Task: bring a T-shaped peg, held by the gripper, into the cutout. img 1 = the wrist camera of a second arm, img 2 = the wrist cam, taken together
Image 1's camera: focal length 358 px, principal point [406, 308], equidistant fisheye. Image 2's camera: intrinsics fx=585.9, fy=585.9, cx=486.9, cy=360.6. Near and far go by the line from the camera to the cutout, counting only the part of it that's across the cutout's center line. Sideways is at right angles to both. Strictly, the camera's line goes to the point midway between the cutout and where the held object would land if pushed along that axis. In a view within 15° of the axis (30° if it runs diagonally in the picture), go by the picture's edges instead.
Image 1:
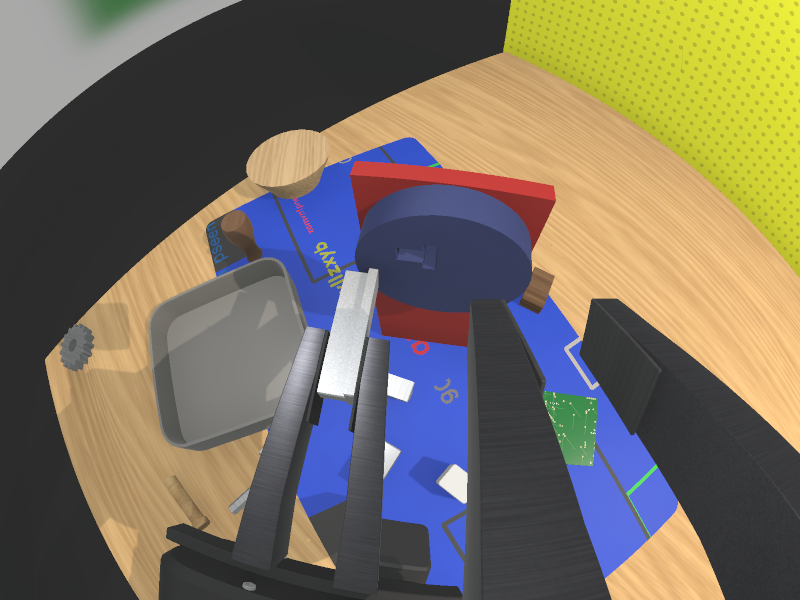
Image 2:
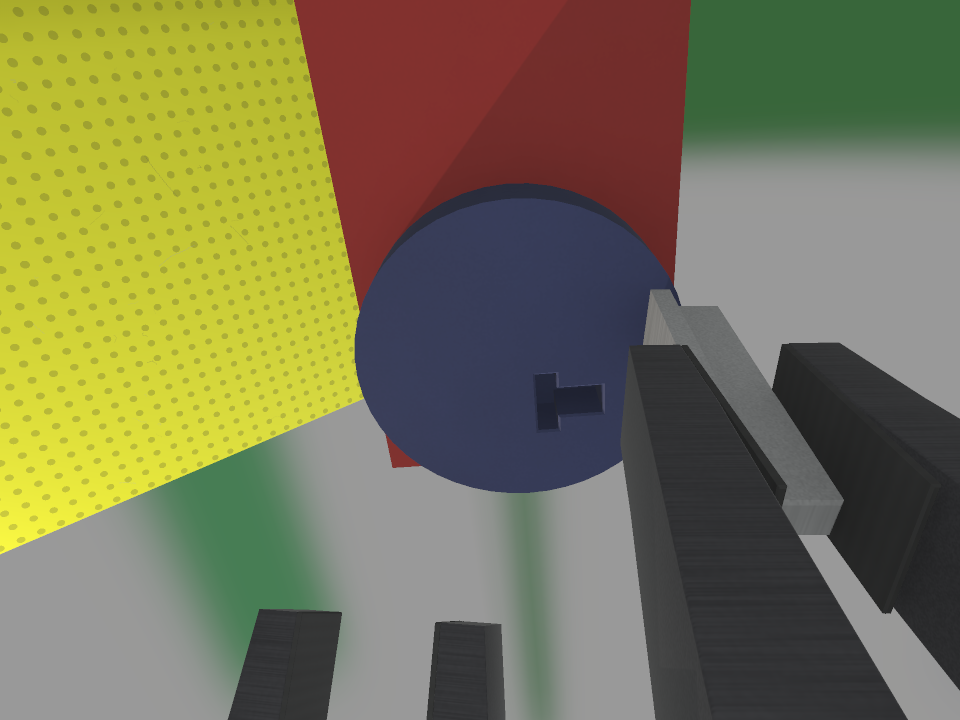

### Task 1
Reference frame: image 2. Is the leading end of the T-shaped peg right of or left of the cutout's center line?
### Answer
Right
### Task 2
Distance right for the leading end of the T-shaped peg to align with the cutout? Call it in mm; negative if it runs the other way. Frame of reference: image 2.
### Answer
-31
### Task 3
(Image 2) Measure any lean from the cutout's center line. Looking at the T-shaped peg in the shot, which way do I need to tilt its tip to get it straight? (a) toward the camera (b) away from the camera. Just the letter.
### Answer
b
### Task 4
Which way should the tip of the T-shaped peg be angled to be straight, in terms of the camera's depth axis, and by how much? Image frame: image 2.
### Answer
Away from the camera, 3°
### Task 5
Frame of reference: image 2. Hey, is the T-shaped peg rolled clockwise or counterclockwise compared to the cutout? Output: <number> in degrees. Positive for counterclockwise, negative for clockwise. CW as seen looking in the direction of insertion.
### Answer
-4
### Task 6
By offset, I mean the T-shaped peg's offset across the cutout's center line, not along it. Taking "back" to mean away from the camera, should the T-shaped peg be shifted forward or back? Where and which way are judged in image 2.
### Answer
back
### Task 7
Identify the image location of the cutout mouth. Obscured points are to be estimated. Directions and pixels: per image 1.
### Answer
[416, 256]
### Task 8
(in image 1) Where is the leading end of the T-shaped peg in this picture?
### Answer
[362, 275]
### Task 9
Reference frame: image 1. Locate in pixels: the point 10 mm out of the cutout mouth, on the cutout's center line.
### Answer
[412, 276]
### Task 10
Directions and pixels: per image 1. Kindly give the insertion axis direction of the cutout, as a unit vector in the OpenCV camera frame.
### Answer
[0.15, -0.89, 0.42]
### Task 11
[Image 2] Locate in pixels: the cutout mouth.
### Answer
[569, 401]
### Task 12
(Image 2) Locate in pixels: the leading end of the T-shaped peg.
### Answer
[679, 318]
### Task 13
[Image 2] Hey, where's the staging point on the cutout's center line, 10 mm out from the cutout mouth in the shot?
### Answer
[574, 424]
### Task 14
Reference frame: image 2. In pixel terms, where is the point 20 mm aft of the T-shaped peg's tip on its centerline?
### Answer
[704, 367]
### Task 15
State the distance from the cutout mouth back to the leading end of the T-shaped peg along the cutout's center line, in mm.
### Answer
1 mm
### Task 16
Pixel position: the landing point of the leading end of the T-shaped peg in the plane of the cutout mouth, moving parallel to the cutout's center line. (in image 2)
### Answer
[678, 317]
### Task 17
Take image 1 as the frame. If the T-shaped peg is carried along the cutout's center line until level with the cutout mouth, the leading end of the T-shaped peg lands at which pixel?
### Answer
[362, 274]
